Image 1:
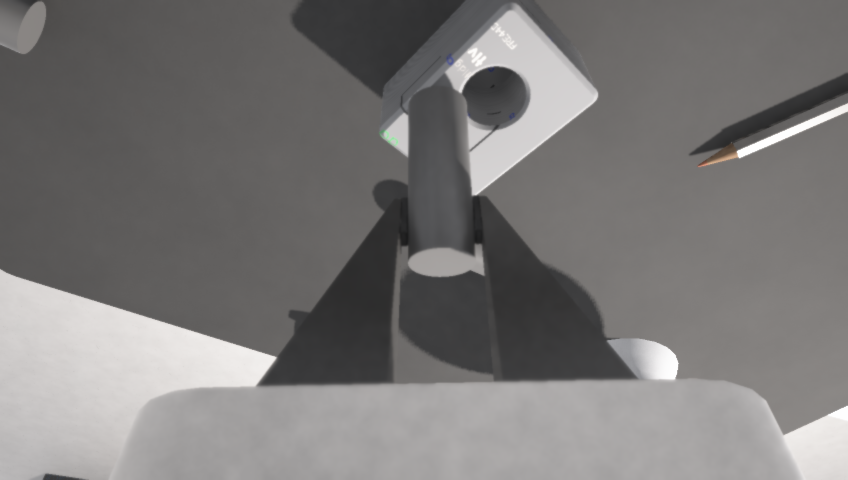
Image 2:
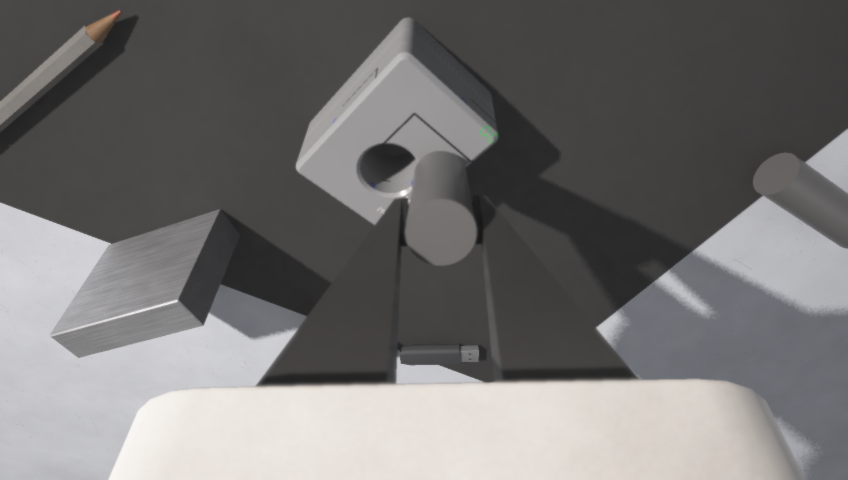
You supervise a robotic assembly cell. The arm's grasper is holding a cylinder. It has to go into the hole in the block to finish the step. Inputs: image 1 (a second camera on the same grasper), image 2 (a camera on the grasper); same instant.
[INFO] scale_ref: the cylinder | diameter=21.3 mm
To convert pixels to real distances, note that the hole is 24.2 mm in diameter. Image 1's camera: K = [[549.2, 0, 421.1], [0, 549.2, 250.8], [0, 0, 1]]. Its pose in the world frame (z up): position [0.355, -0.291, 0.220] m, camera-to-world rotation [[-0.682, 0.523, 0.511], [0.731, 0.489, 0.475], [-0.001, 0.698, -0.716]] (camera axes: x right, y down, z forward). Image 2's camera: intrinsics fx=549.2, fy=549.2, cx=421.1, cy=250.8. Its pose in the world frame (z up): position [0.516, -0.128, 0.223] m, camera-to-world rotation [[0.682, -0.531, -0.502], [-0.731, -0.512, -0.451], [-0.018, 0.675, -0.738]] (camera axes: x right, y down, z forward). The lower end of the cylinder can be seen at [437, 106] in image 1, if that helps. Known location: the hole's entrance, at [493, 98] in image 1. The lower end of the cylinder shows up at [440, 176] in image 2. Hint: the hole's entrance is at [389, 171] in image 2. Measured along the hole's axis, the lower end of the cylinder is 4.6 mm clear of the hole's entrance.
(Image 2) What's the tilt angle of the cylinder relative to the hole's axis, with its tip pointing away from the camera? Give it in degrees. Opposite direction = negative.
19.4
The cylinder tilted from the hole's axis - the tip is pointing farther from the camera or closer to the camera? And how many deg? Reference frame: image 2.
farther, 19.4°
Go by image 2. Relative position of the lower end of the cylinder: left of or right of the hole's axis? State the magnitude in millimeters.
right, 21 mm
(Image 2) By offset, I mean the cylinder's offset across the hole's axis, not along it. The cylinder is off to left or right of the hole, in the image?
Right
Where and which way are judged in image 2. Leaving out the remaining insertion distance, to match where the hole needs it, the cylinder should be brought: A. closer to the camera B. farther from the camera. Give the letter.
B
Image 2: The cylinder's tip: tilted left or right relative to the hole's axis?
right
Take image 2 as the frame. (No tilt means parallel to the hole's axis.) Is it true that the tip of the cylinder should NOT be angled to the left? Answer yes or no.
no
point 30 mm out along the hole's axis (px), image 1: [502, 144]
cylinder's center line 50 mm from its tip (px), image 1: [441, 227]
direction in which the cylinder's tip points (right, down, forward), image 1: [-0.01, -0.90, 0.44]
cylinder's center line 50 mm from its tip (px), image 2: [440, 218]
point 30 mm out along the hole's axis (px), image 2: [384, 217]
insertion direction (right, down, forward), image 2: [0.02, -0.67, 0.74]
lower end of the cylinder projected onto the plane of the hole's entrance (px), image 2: [440, 170]
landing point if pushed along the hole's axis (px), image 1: [437, 100]
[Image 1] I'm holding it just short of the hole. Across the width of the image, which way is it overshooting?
To the left.
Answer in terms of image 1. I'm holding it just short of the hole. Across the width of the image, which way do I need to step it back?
To the right.
